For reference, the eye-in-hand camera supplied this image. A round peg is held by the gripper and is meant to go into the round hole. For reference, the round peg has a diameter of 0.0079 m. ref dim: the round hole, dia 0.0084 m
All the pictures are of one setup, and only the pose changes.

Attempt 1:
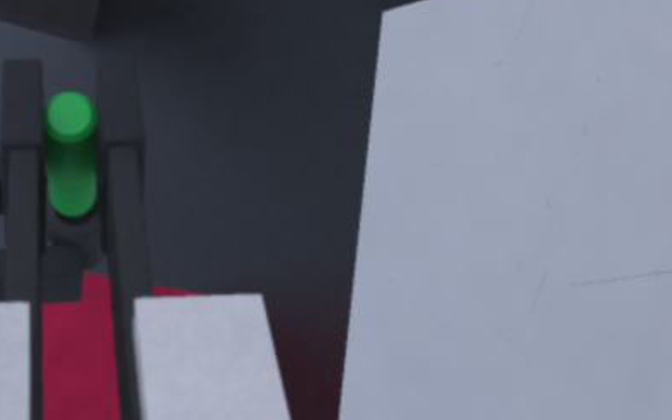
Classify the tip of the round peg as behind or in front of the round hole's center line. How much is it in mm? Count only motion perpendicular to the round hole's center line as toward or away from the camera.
2.5 mm in front
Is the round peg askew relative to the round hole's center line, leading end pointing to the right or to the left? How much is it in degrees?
1.8 deg left
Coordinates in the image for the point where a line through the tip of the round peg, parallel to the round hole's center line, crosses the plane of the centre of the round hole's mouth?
[75, 216]

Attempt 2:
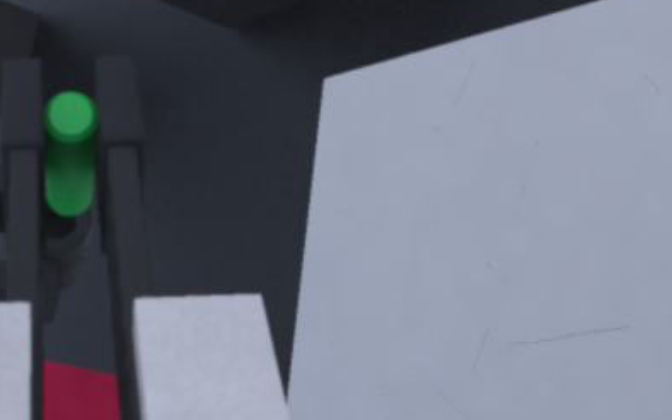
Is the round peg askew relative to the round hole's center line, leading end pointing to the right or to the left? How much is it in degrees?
1.4 deg right
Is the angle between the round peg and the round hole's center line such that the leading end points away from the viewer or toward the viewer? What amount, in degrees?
4.6 deg away
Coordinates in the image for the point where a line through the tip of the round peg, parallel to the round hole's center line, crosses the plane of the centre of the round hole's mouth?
[67, 217]

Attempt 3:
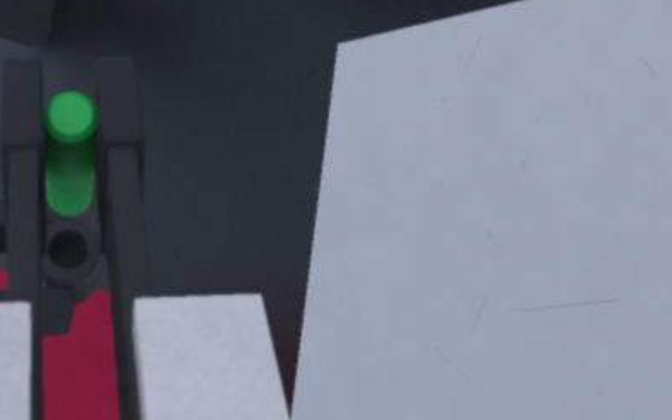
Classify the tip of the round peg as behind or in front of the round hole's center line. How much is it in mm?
0.0 mm
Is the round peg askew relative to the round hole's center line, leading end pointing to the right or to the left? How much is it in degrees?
0.0 deg
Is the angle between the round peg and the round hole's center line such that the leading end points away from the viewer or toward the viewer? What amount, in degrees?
0.0 deg
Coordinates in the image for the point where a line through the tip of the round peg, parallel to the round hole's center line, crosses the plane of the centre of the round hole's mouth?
[68, 249]

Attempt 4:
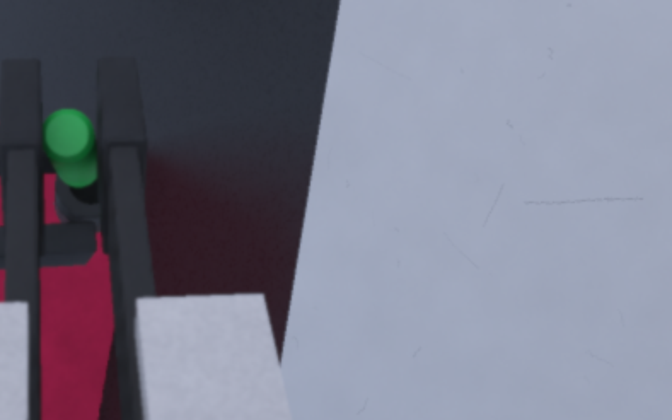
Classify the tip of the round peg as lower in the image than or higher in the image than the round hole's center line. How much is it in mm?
1.3 mm higher
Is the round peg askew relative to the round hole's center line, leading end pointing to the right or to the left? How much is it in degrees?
4.3 deg right
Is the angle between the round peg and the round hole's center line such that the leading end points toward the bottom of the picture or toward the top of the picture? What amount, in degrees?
4.7 deg up
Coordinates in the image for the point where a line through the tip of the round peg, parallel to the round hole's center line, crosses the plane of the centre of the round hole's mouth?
[77, 175]

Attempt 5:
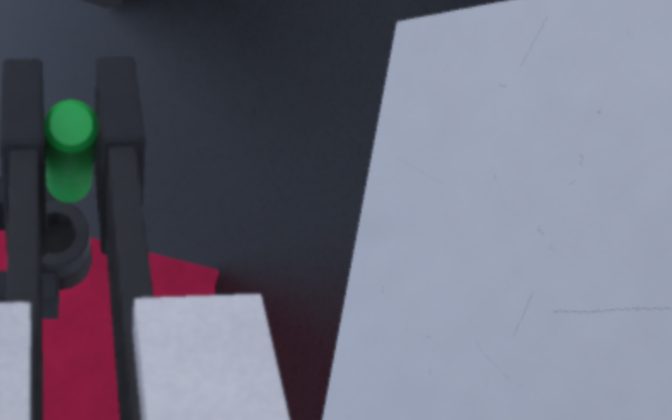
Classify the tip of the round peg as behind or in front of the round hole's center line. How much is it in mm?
2.3 mm behind
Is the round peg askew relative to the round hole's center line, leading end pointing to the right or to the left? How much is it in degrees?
2.3 deg left
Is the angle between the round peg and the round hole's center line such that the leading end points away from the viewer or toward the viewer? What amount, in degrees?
4.8 deg away
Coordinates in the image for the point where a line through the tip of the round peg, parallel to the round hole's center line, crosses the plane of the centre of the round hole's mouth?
[74, 217]

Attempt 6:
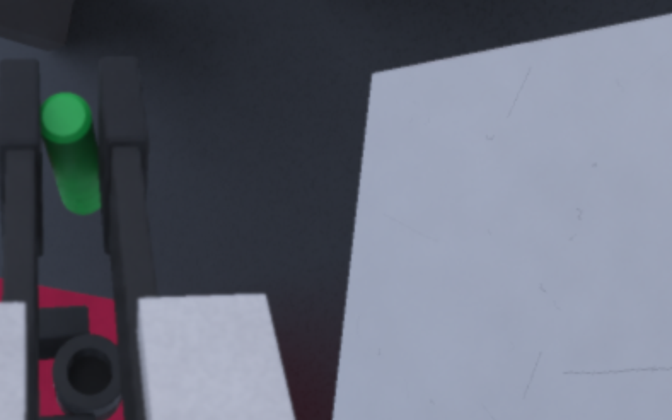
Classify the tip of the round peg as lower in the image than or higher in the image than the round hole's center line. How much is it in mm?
27.9 mm higher
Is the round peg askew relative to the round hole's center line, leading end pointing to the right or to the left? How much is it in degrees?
4.5 deg right
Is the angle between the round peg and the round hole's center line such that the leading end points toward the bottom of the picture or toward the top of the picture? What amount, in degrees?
0.5 deg up
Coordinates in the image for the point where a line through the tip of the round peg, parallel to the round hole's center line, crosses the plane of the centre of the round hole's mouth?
[84, 221]

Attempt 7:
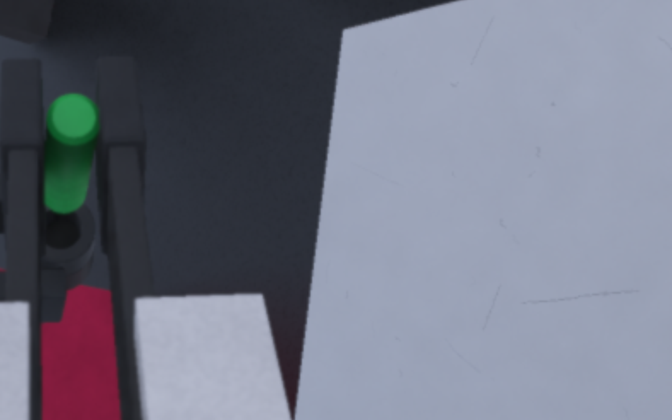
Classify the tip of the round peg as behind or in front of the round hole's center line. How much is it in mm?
1.3 mm behind
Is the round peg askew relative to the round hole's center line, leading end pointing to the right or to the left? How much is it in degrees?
2.3 deg left
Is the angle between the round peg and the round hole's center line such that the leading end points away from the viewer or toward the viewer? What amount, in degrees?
1.5 deg away
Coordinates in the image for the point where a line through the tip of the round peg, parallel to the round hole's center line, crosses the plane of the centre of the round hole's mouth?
[63, 221]

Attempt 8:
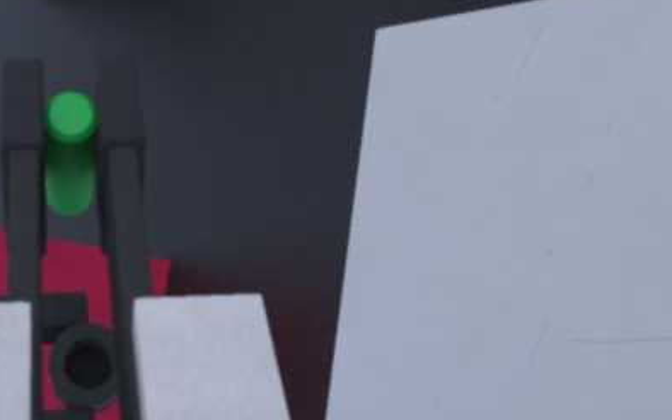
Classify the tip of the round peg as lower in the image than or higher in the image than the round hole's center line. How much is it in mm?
28.7 mm higher
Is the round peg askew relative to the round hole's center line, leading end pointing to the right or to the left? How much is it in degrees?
0.6 deg left
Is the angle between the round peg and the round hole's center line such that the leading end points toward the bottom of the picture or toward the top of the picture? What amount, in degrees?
3.0 deg down
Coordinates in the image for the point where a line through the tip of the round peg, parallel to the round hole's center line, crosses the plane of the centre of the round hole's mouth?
[69, 196]
